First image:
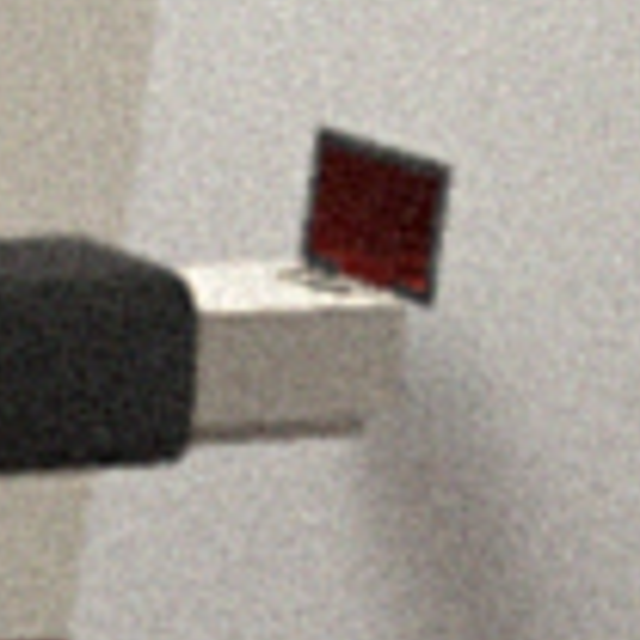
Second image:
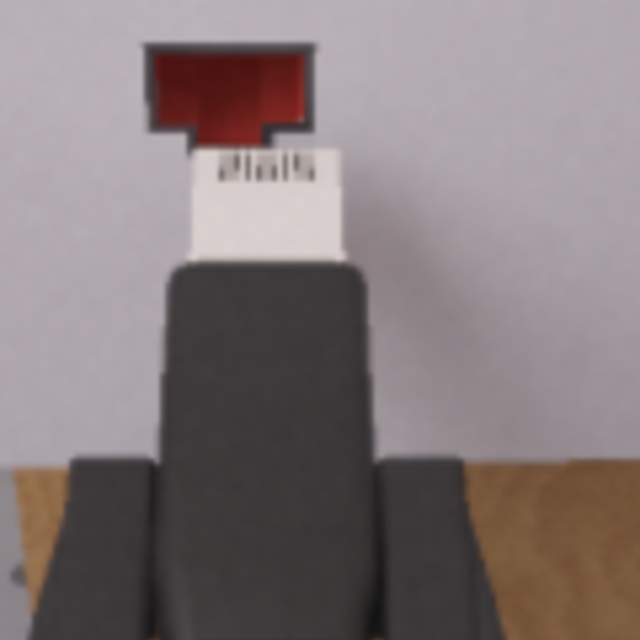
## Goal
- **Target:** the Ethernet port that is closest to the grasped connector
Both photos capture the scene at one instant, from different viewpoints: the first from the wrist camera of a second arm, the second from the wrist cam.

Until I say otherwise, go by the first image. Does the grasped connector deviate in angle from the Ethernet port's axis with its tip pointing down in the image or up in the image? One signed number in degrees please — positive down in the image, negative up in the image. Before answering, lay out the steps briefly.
Tip at x=349, y=335
20 mm back along its center line: x=57, y=351
If it were straight, that would be at x=64, y=320
The difference has a component of 32.1 px down in the image
At about 17.36 px/mm, that's 32.1 / 17.36 = 1.8 mm
Its rear end leans asin(1.8 / 20) = 5° that way, so its tip points up in the image
Final answer: -5

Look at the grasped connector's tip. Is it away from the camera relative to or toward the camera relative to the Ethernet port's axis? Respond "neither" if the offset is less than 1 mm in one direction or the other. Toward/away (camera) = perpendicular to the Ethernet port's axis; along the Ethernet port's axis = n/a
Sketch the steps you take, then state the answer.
The first image: tip at x=349, y=335, Ethernet port at x=373, y=215
The second image: tip at x=266, y=177, Ethernet port at x=229, y=88
Let g be the gap along the axis, d the offset away from the first image's camera, and s the offset downward in the first image
s ≈ 7.3 mm
In the first image it looks 1.1 mm out along the axis: 0.8 g + 0.6 d - 0.01 s = 1.1
In the second image it looks 2.9 mm across the axis (right is positive): -0.99 d + 0.17 s = 2.9
Solving: g = 2.7 mm, d = -1.7 mm
Final answer: Toward

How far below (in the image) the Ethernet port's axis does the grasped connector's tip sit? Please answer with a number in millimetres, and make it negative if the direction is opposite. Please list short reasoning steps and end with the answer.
Tip at x=349, y=335, Ethernet port at x=373, y=215
Gap along the axis ≈ 2.8 mm
Pushed straight in, it lands at x=387, y=337
Its miss has a component of 121.2 px down in the image
Scale that way ≈ 16.6 px/mm
Offset = 121.2 / 16.6 = 7.3 mm
Final answer: 7.3
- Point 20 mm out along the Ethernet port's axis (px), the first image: x=94, y=196
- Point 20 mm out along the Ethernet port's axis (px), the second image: x=231, y=241
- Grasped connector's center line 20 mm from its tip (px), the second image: x=266, y=357
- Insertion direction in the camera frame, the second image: [-0.02, -0.65, 0.76]
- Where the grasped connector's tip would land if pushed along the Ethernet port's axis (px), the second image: x=265, y=158

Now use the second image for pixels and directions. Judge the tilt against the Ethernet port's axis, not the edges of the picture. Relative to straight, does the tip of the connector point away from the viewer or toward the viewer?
toward

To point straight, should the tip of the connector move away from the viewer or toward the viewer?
away
